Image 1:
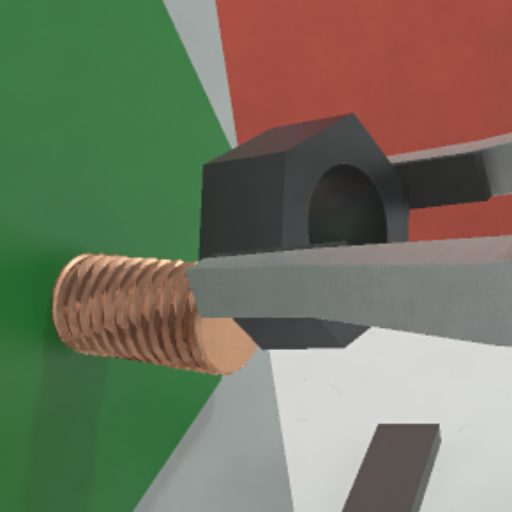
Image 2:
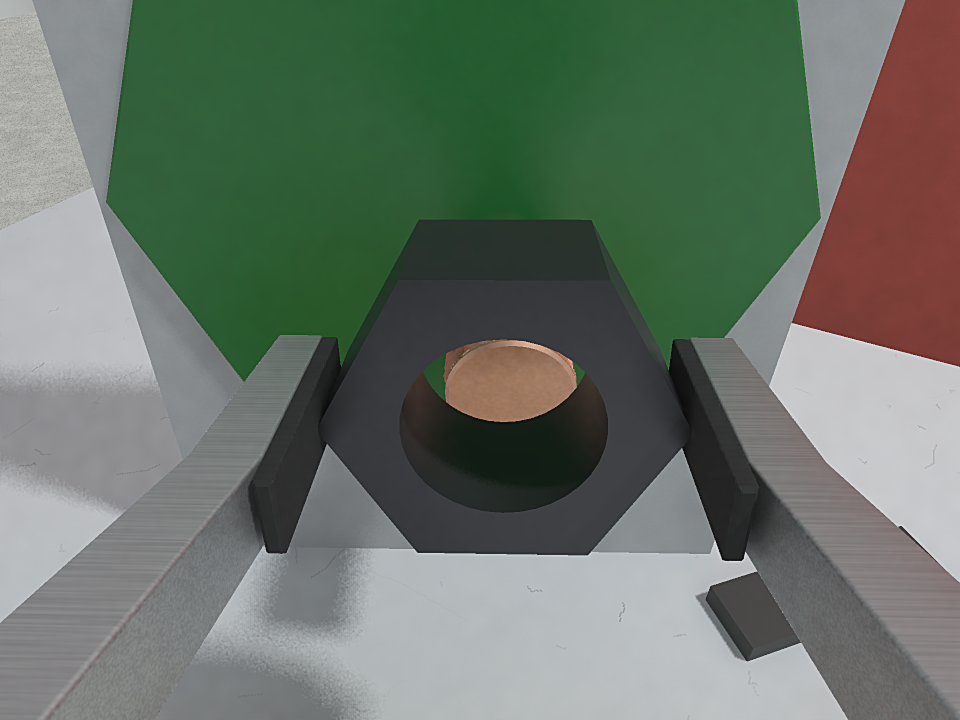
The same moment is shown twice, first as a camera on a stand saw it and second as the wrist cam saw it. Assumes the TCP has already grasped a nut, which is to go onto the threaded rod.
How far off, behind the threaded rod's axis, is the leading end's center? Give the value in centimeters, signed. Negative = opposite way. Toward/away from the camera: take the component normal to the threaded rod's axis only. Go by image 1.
-1.1

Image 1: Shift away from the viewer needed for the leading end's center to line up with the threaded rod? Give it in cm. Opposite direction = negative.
+1.1

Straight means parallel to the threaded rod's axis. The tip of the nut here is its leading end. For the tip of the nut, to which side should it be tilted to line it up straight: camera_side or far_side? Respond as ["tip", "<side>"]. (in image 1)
["tip", "camera_side"]

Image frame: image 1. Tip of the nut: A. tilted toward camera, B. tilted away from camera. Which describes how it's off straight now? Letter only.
B

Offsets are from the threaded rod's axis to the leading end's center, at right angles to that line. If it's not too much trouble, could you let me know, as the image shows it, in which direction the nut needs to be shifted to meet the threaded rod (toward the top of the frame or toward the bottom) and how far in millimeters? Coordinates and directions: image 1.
Toward the bottom of the frame, 18 mm

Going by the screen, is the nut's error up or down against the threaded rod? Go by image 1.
The error is up on the screen.

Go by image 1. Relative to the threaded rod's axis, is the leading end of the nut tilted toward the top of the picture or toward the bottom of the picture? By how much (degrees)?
down, 7.5°

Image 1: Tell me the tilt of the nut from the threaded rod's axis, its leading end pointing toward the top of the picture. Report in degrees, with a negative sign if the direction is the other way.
-7.5
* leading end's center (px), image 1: (265, 238)
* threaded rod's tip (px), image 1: (233, 321)
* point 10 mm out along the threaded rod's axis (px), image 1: (271, 326)
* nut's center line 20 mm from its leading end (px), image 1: (347, 229)
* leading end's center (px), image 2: (503, 350)
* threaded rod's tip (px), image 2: (510, 395)
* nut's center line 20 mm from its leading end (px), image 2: (503, 430)
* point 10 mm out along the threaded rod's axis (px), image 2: (512, 435)
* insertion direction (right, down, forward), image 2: [0.00, -0.62, 0.79]
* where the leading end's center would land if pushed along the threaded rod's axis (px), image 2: (501, 297)
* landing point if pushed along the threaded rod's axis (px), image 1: (211, 234)

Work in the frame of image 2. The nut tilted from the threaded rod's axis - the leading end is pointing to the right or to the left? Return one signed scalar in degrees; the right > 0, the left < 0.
+1.2

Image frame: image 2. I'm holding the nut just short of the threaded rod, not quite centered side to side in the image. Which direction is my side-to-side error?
Leftward.

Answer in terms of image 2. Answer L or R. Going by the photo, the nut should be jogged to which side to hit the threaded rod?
R
